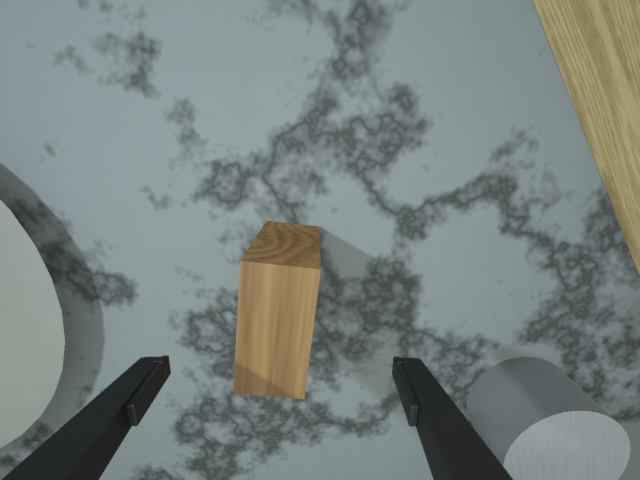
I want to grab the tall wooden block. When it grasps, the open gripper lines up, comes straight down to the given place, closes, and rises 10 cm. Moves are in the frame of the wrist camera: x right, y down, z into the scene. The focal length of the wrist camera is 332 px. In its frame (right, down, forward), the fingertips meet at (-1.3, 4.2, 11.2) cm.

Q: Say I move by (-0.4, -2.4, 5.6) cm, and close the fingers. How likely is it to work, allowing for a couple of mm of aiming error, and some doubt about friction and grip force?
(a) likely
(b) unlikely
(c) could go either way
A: a

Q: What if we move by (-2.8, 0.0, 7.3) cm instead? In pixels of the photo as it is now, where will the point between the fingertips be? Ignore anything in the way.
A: (247, 315)

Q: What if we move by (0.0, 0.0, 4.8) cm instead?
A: (293, 327)

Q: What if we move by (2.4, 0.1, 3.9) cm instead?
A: (343, 333)

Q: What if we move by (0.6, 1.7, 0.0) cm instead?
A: (300, 415)

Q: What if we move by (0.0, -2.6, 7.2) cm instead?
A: (296, 268)

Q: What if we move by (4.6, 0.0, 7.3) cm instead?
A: (379, 315)

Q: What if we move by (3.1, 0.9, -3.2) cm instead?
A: (393, 452)

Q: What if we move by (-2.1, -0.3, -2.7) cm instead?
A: (189, 391)
